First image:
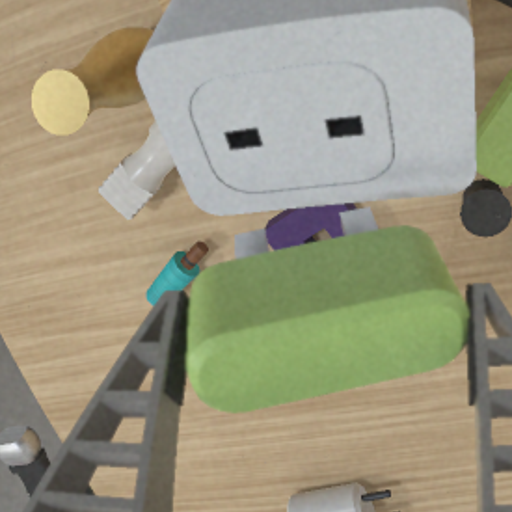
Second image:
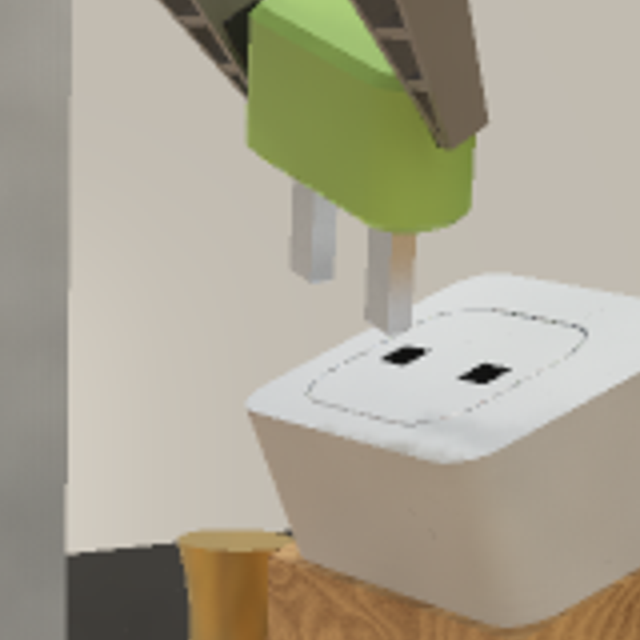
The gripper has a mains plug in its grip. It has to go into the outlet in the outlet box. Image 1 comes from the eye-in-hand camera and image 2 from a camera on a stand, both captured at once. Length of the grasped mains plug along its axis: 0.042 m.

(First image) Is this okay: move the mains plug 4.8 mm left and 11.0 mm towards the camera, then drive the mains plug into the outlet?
Not yet. Swing the mains plug's rear end 8° left and 19° away from the camera, pivoting on its leading end. Turn it 3° counterclockwise, as seen from its rear end. Then make that move, and slide it straight in.

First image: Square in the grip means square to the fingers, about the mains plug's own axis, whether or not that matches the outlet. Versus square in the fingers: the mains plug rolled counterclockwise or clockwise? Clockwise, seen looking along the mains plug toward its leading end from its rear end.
counterclockwise

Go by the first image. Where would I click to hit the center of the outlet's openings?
[293, 132]

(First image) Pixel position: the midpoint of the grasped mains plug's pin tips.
[303, 227]

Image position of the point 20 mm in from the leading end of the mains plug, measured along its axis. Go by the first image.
[314, 281]

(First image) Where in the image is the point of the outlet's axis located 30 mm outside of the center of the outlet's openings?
[276, 238]

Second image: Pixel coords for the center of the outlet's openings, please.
[443, 364]

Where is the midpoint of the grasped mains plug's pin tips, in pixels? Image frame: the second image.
[348, 301]

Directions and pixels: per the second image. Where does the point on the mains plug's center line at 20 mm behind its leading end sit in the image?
[354, 175]

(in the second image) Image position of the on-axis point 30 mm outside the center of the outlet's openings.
[381, 185]

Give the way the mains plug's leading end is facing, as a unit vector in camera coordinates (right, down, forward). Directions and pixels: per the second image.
[0.05, 0.89, 0.45]

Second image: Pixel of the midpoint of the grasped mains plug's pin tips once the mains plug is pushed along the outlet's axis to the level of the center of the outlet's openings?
[383, 400]

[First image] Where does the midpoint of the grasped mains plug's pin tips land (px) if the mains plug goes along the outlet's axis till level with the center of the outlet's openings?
[309, 172]
